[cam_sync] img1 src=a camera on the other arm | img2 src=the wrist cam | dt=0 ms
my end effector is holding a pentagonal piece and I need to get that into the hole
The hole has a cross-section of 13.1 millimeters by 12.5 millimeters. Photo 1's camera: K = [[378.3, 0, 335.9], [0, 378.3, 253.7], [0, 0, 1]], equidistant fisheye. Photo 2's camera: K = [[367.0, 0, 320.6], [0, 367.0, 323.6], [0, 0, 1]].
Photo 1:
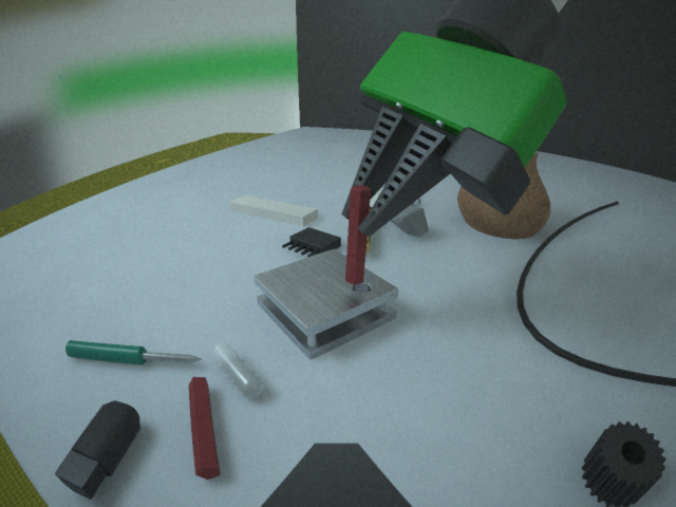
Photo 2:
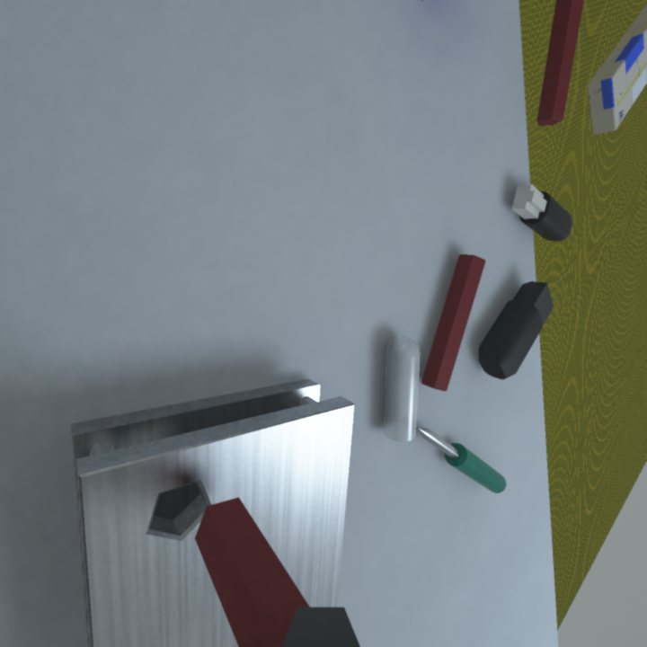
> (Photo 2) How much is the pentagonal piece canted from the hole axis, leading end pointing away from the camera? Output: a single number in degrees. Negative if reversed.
2
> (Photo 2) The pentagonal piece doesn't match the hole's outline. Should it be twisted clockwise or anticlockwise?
anticlockwise
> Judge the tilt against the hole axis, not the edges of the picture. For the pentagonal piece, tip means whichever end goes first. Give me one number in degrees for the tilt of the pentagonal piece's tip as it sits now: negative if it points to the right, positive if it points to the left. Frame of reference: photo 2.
-3°
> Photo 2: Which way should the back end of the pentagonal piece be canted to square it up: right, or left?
It should be canted right.
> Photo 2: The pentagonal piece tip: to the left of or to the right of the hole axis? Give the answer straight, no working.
Right
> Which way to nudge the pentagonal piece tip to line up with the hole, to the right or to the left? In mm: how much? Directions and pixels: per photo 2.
6 mm left
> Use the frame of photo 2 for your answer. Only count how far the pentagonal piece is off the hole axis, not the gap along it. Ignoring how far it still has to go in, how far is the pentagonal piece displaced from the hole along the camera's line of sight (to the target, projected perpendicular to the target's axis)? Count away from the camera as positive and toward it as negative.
+2 mm
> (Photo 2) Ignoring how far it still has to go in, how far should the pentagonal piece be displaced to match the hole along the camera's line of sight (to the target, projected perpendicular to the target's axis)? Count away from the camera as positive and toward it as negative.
-2 mm
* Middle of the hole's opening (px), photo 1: (362, 287)
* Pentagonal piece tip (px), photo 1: (354, 280)
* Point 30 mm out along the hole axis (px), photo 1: (362, 245)
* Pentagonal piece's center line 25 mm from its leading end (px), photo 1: (356, 244)
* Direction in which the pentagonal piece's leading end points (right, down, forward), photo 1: [-0.04, 0.90, 0.44]
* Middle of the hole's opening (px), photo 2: (181, 511)
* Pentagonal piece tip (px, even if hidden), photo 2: (221, 520)
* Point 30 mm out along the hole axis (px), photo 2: (235, 621)
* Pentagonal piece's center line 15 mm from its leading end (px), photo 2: (247, 569)
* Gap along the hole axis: 7 mm
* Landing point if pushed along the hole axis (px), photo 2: (209, 500)
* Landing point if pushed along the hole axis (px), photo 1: (354, 290)
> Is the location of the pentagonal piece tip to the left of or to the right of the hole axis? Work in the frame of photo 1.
Left
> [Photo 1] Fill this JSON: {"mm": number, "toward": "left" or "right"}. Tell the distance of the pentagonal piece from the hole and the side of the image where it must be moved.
{"mm": 5, "toward": "right"}
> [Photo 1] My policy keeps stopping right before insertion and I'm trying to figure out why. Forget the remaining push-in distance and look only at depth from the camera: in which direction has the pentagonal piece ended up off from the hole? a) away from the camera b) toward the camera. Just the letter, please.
b
